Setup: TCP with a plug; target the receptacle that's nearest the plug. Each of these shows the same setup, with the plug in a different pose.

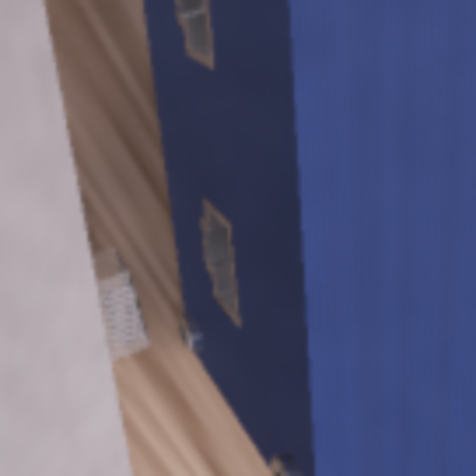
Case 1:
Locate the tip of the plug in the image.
(132, 295)

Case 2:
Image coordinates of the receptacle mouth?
(221, 261)

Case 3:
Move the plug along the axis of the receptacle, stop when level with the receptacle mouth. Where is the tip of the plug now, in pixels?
(229, 271)

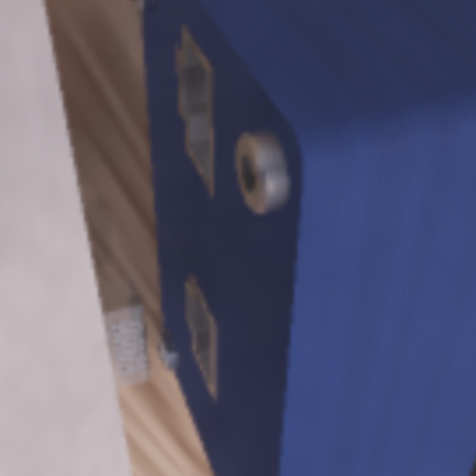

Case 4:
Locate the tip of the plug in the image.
(139, 329)

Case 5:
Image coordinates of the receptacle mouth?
(203, 337)

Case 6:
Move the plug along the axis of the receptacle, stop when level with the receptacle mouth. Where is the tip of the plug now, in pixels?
(198, 316)

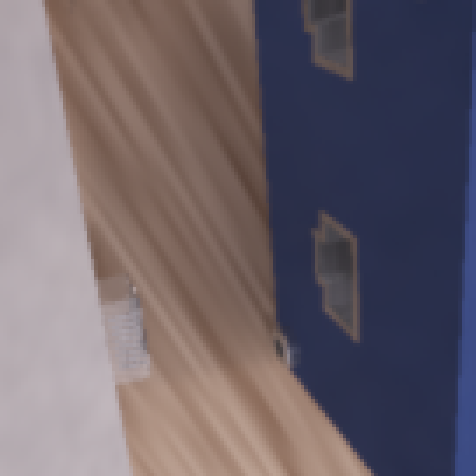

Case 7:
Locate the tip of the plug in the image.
(139, 324)

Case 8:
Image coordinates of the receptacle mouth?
(339, 276)

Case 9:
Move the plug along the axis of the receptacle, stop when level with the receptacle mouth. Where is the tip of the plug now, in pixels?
(339, 276)

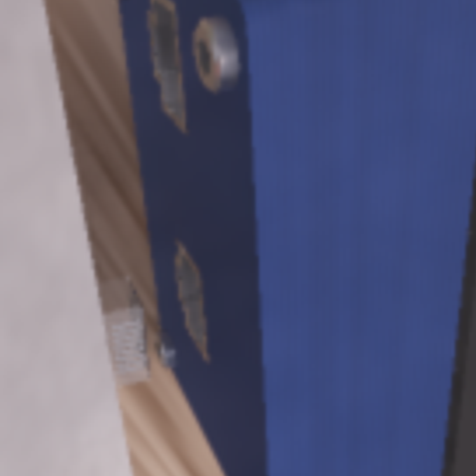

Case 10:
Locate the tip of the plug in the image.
(139, 328)

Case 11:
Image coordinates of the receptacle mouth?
(192, 301)

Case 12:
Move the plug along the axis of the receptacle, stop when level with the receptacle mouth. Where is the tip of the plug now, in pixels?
(207, 311)
